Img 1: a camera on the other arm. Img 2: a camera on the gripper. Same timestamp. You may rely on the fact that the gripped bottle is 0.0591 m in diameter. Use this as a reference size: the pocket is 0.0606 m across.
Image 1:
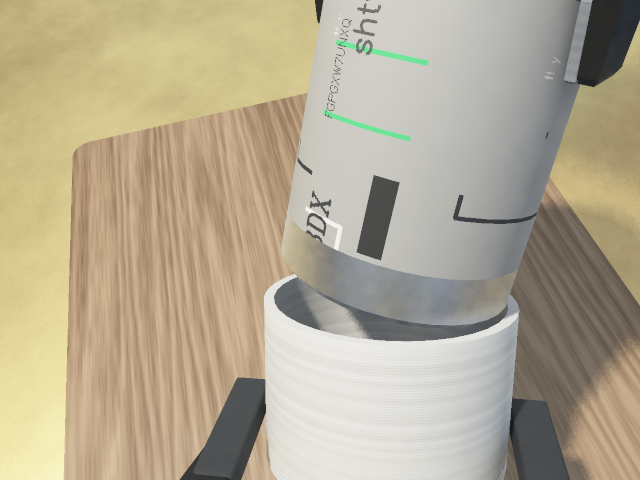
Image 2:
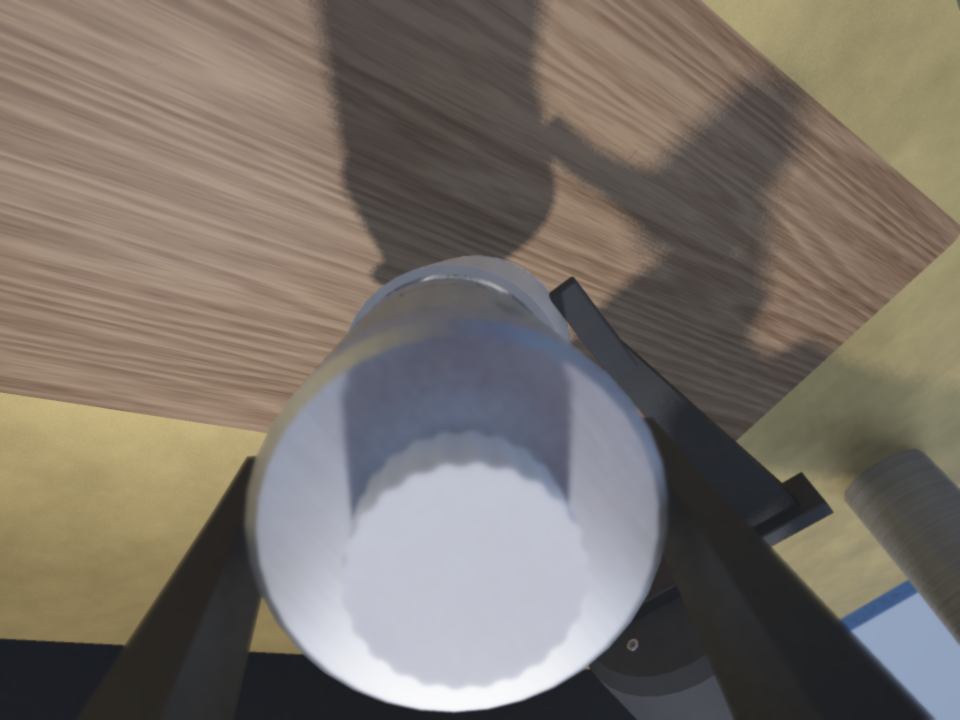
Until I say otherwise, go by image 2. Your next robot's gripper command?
Tilt the gripped bottle's back end 13° left, pivoting on its leading end. Move the gripped bottle 1 mm left. Then push it straight in.
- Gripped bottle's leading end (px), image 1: [392, 272]
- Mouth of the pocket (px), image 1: [388, 295]
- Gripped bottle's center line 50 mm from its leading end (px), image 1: [440, 78]
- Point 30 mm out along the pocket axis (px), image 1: [392, 183]
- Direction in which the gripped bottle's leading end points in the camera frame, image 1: [-0.19, 0.92, 0.34]
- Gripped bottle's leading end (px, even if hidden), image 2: [448, 386]
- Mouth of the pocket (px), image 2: [451, 381]
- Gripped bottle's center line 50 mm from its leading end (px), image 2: [454, 446]
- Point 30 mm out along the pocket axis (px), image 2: [425, 413]
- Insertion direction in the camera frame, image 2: [0.16, -0.22, 0.96]
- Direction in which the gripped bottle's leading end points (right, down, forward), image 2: [-0.07, -0.19, 0.98]
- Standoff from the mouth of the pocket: 7 mm
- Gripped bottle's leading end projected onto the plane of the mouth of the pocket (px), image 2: [453, 380]
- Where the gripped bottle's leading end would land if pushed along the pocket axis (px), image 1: [391, 296]
